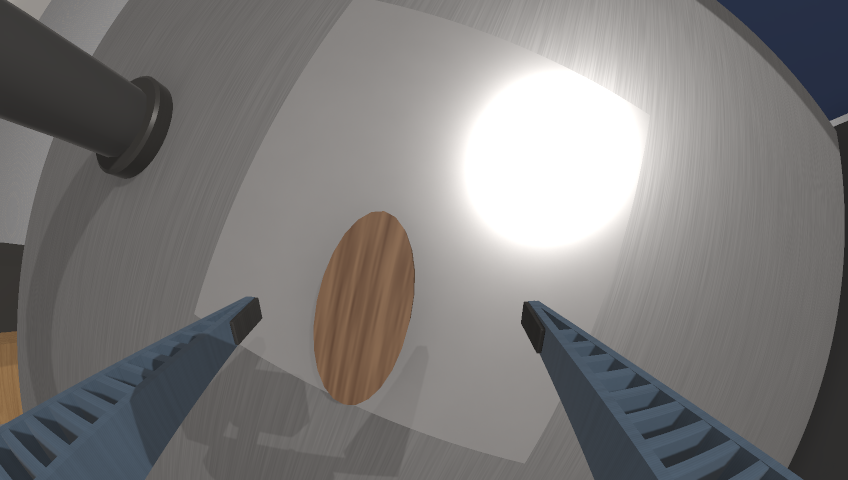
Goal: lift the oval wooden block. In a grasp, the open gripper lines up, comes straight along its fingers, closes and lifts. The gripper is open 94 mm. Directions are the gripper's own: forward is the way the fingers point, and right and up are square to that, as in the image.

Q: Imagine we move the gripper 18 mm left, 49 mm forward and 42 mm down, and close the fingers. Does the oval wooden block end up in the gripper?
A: No

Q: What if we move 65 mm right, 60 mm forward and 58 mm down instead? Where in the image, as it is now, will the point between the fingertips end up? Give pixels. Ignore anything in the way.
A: (512, 351)

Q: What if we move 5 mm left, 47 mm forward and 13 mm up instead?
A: (385, 239)
